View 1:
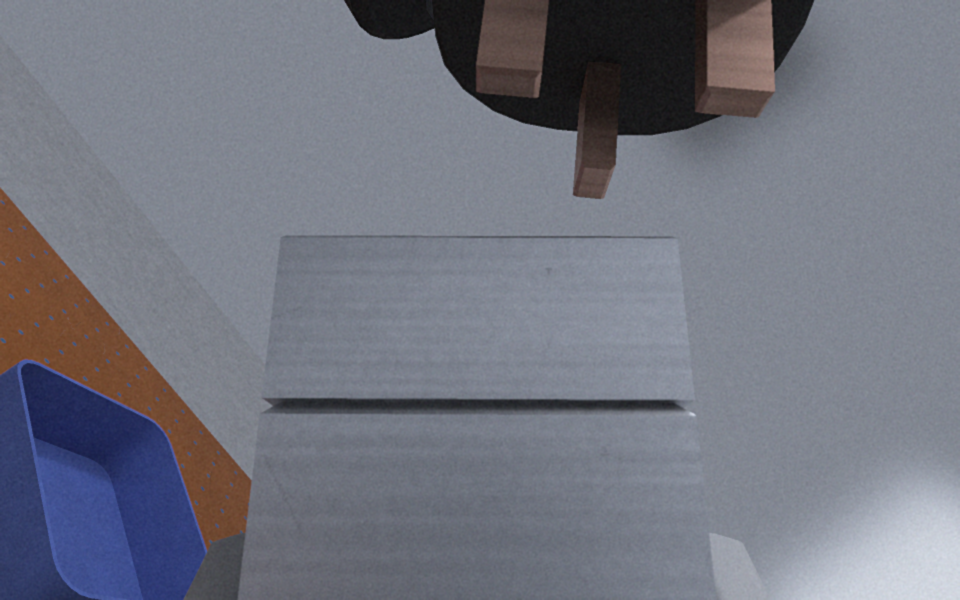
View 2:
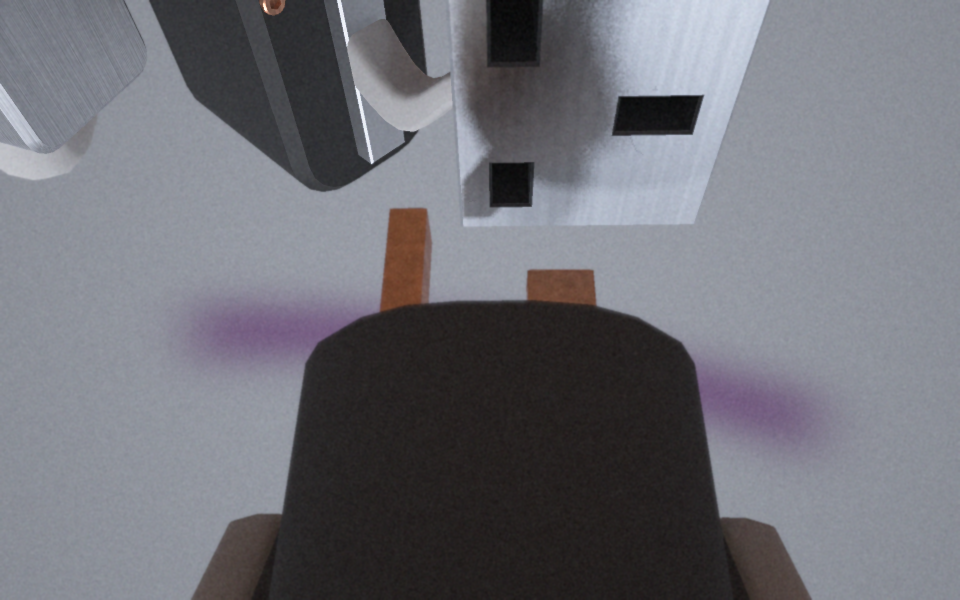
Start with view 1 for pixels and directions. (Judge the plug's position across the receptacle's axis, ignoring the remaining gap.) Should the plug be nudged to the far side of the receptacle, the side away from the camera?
Yes
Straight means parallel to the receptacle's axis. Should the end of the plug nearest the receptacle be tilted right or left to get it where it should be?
right
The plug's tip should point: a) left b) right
b
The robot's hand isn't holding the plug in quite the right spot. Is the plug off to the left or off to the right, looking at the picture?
It's off to the right.
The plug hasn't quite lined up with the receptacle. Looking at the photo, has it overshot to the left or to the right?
It has overshot to the right.
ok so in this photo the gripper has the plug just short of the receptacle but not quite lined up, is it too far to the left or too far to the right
too far to the right
